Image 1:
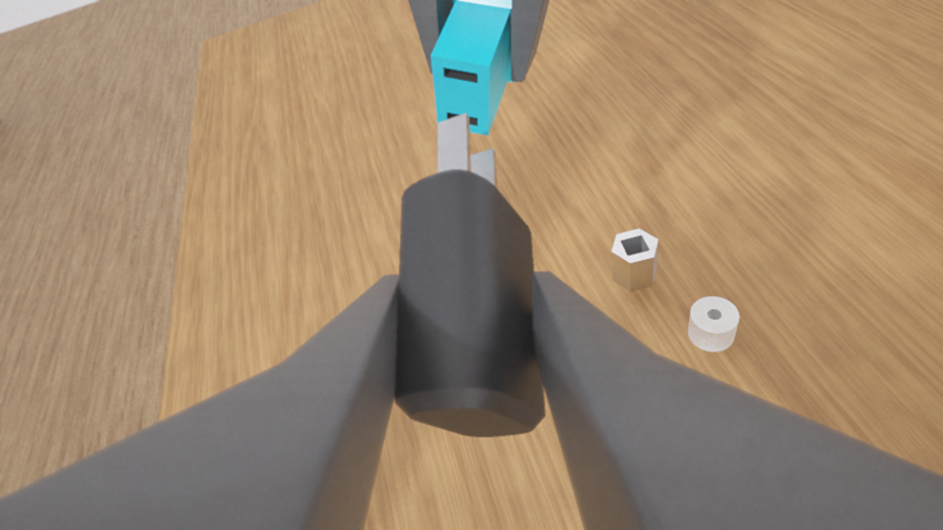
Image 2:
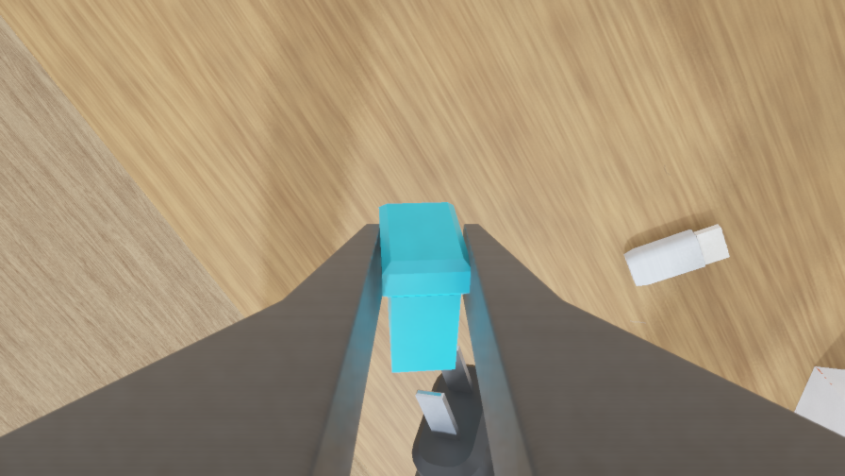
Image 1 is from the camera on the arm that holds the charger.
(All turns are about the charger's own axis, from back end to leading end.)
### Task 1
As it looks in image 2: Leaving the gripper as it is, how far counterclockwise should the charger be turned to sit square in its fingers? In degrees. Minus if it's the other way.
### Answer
26
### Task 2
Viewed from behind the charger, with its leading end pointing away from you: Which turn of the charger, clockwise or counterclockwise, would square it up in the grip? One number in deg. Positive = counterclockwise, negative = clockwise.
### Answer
-26
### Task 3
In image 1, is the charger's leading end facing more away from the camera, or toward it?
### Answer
Away
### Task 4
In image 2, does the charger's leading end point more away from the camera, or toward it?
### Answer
Toward
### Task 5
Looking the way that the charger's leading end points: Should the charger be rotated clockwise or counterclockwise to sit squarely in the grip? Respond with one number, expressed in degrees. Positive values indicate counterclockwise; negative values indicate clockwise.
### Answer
-26
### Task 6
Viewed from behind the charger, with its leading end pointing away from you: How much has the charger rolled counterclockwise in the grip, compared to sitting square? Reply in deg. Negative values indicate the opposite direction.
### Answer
26
